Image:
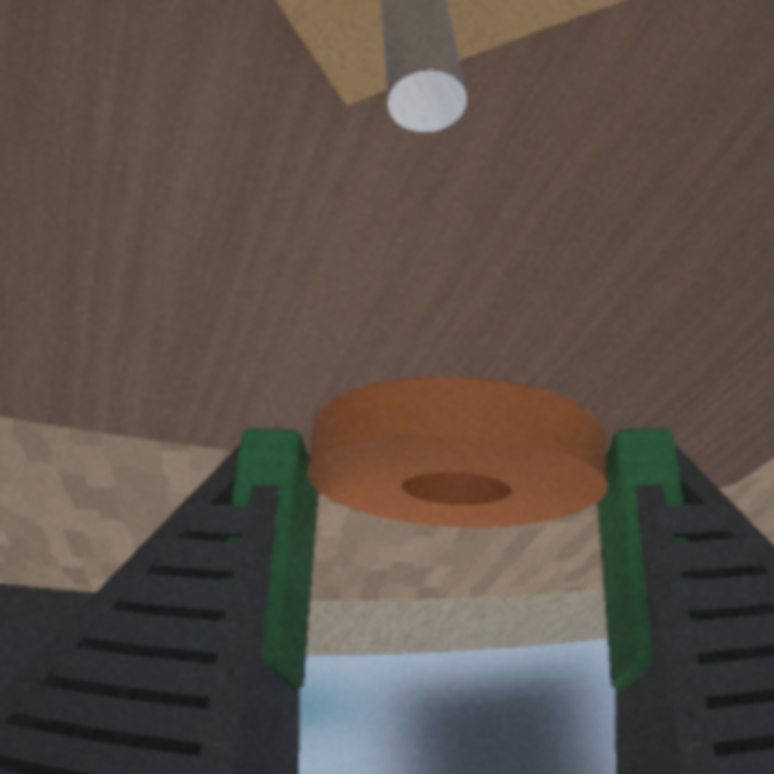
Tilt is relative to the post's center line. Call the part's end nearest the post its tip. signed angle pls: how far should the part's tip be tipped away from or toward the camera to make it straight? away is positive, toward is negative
+6°
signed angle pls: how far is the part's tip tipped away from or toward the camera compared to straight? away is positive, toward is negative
-6°
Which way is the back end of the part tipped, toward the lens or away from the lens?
Away from the lens
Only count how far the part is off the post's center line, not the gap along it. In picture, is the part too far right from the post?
No
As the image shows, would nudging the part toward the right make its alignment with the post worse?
No
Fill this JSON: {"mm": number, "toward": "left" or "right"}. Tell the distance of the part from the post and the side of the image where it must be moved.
{"mm": 1.5, "toward": "right"}
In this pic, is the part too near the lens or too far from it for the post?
Too far
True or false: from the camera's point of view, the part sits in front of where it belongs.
False
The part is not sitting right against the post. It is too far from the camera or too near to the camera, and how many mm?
Too far from the camera, by 4.9 mm.
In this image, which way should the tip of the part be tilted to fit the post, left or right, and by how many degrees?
Left, 9 degrees
